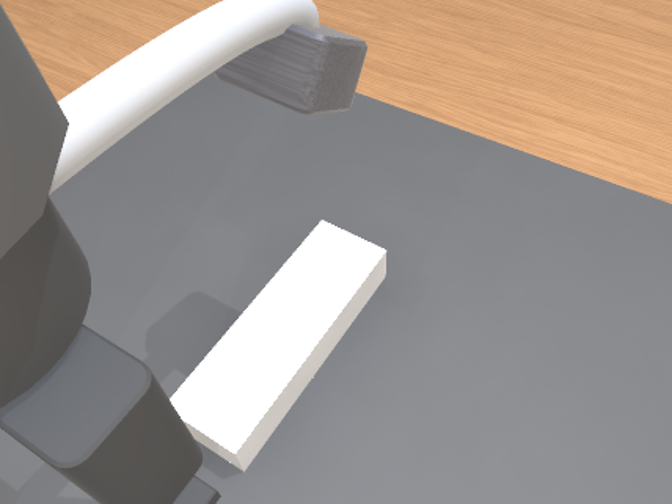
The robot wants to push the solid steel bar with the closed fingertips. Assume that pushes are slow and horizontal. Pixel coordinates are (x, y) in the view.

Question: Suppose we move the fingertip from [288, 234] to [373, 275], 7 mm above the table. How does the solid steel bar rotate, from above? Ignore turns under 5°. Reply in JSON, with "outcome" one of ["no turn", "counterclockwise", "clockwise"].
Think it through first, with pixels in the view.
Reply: In the view, it goes mostly right.
The center of mass is at [286, 334]. Projected to the push's height, it's at [287, 338].
The push's line passes above the center of mass.
Pushing right, above the center of mass, turns it clockwise.
Answer: {"outcome": "clockwise"}
